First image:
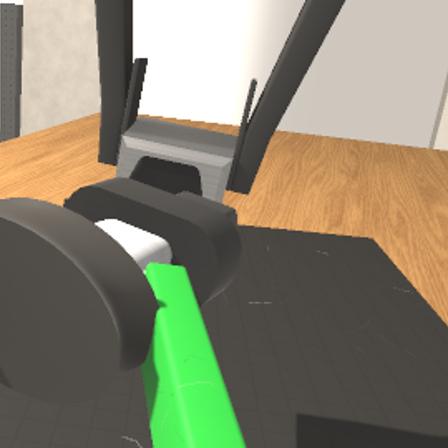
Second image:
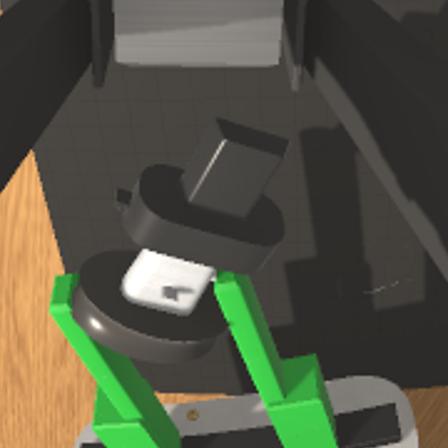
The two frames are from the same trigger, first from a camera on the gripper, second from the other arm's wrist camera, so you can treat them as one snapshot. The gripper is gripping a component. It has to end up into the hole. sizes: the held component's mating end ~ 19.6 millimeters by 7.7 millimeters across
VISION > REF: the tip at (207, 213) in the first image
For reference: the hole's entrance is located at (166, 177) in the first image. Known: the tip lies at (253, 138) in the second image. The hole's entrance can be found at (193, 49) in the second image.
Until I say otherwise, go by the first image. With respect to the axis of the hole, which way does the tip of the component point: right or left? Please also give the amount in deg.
Right, 21.6°
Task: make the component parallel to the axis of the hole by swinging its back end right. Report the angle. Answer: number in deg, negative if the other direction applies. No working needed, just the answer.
21.6
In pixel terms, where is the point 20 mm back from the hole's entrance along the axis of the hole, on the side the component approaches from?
(156, 198)
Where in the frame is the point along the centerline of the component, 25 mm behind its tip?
(157, 236)
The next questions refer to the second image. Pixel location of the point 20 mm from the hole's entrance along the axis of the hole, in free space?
(193, 123)
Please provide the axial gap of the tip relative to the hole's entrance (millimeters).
24.1 mm
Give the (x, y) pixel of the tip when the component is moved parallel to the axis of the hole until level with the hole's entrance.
(259, 50)
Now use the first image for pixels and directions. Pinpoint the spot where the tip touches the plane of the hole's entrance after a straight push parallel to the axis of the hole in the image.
(214, 186)
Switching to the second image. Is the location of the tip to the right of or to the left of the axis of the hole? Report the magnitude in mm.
Right, 13.7 mm
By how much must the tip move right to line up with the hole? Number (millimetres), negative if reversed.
-13.7
